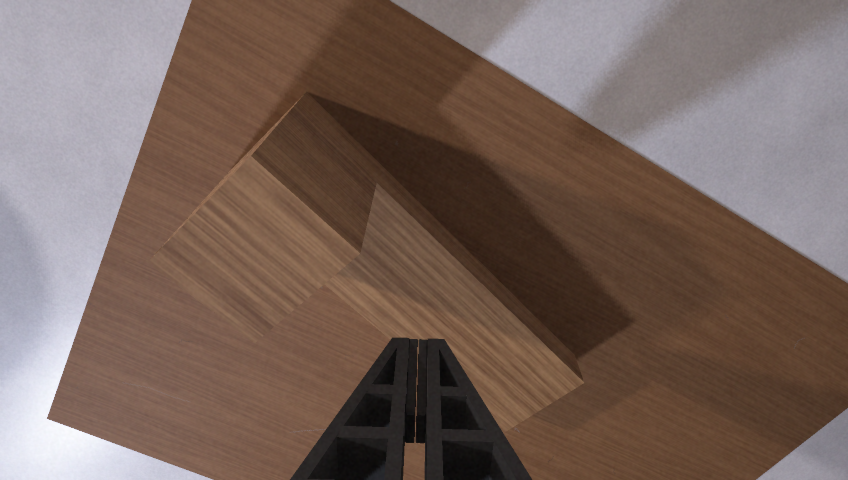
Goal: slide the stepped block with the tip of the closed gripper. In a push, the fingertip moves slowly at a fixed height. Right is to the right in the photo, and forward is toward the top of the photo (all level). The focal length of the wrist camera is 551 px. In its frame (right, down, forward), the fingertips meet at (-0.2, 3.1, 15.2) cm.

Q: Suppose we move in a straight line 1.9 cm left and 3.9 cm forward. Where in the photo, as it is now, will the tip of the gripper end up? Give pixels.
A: (337, 226)

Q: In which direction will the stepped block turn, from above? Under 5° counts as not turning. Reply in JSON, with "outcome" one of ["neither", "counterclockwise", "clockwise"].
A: {"outcome": "neither"}

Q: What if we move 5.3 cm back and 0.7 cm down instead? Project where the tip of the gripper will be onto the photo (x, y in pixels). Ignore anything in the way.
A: (418, 464)

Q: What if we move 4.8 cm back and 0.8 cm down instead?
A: (419, 452)

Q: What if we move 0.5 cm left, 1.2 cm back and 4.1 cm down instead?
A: (405, 305)

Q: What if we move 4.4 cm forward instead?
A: (416, 204)

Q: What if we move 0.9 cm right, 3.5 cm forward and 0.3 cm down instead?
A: (454, 235)
